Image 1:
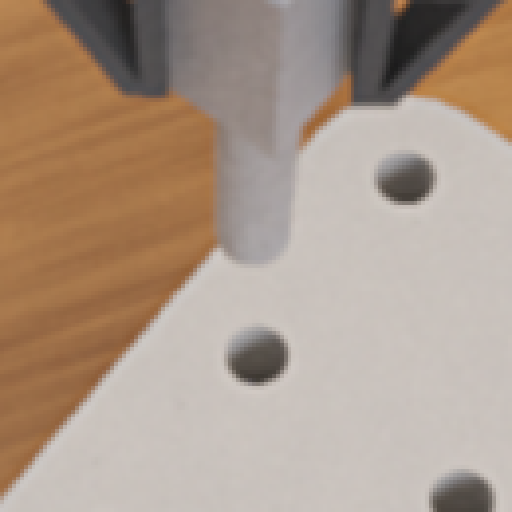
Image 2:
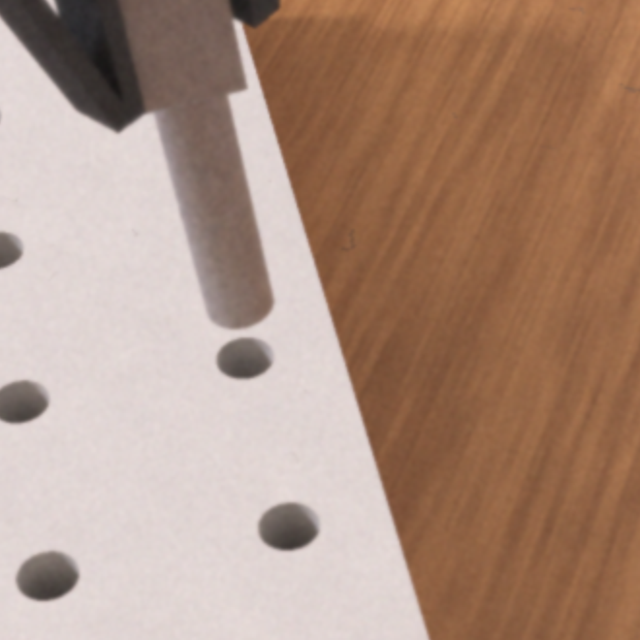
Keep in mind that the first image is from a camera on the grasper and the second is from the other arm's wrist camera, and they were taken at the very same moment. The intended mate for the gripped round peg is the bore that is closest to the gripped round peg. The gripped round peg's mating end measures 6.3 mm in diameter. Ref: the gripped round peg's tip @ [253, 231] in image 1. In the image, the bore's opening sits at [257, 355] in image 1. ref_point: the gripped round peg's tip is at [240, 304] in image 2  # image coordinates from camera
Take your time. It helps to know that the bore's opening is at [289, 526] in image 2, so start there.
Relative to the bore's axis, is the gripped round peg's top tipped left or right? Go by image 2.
Left
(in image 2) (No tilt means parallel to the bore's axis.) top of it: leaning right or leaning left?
left
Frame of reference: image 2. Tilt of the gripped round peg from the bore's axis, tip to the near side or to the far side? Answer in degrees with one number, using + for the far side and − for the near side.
0
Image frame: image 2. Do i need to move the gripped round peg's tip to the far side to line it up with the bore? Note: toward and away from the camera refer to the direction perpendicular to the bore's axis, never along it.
No
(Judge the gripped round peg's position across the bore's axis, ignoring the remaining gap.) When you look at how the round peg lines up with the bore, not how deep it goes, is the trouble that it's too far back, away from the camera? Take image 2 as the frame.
Yes
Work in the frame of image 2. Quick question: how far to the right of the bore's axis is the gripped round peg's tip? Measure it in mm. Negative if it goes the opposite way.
-1.8
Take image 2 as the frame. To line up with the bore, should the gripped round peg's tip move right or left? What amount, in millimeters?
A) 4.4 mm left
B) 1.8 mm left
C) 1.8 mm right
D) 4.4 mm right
C
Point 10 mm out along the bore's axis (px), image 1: [253, 314]
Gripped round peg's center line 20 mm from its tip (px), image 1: [258, 120]
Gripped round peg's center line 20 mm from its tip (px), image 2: [197, 132]
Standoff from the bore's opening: 31.2 mm
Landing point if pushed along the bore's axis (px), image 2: [271, 522]
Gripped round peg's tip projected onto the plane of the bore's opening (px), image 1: [264, 372]
